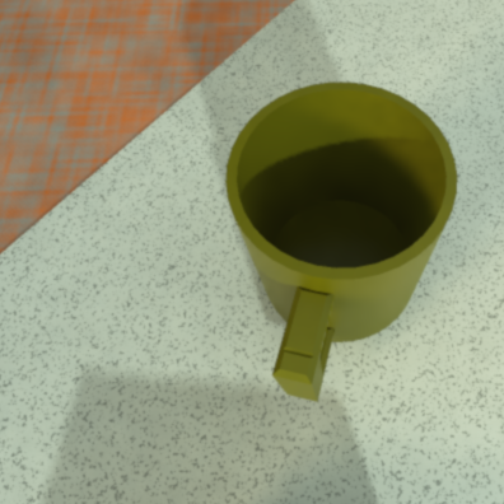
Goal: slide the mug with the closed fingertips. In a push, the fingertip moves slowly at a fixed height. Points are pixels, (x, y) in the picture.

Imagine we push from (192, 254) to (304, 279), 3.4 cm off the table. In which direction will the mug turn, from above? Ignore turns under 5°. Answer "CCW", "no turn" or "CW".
CCW
